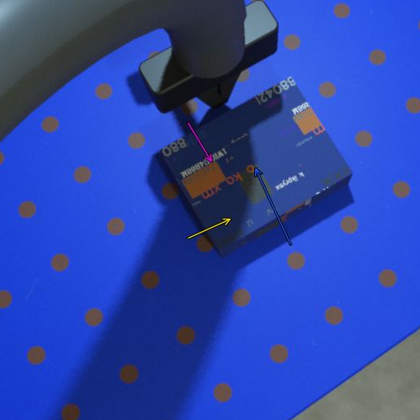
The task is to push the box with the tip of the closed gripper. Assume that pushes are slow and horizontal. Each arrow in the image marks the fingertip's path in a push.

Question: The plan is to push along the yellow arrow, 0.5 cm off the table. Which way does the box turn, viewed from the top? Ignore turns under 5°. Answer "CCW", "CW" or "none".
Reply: CCW
